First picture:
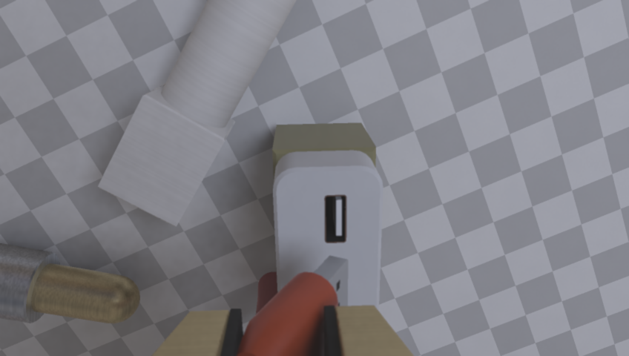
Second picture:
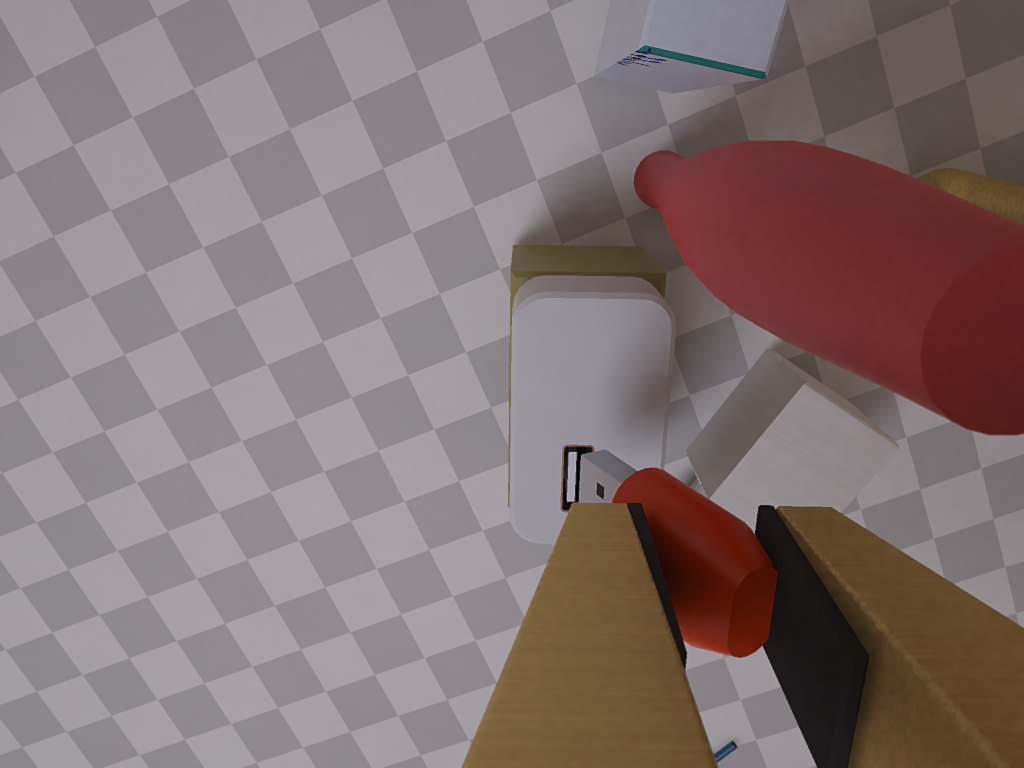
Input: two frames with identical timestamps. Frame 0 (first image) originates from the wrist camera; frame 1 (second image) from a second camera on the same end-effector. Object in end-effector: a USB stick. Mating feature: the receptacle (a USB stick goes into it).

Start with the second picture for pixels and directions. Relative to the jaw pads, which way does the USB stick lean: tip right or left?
left
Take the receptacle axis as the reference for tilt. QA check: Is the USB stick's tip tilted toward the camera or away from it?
The tip is tilted 6° toward the camera.
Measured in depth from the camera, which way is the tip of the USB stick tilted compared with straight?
Toward the camera
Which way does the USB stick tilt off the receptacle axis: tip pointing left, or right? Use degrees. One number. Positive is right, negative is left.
-27
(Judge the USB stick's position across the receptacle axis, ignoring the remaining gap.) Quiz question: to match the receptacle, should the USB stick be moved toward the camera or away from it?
Away from it
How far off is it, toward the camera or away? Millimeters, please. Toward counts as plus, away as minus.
+6.8 mm
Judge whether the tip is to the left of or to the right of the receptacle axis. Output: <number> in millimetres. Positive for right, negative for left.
2.0
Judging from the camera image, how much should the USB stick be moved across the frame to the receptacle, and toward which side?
2.0 mm toward the left
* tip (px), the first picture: (338, 281)
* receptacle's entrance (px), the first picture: (335, 219)
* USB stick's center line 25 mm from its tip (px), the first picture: (282, 350)
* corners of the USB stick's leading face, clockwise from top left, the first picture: (329, 254), (348, 258), (348, 307), (329, 302)
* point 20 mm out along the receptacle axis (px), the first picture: (343, 258)
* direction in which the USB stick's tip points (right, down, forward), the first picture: [0.44, -0.29, 0.85]
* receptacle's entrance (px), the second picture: (577, 479)
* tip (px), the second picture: (591, 487)
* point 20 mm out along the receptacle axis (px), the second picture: (585, 538)
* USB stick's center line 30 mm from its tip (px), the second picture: (729, 593)
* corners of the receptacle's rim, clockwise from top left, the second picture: (564, 446), (592, 446), (589, 510), (562, 510)
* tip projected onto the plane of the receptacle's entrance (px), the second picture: (582, 442)
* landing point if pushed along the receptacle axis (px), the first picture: (332, 244)
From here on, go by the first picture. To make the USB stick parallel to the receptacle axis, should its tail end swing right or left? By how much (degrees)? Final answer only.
right, 28 degrees
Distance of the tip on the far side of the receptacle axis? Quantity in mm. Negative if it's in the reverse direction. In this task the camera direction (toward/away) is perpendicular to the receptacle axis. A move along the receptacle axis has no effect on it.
6.8
